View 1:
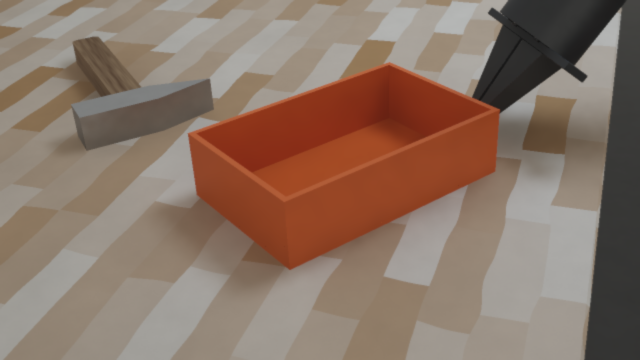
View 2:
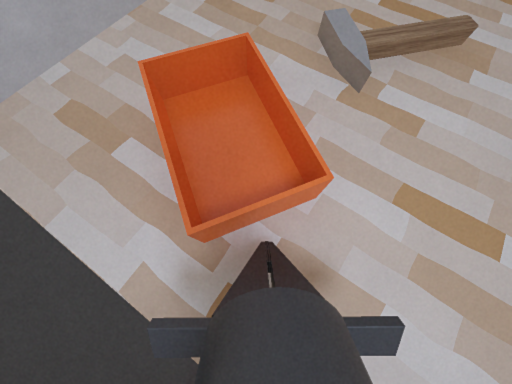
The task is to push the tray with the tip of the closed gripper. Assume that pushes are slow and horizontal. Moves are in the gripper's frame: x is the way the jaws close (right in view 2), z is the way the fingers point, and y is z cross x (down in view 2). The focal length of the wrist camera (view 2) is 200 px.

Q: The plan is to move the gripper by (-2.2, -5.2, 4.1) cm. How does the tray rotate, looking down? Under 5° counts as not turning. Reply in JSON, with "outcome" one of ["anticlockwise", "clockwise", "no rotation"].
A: {"outcome": "no rotation"}
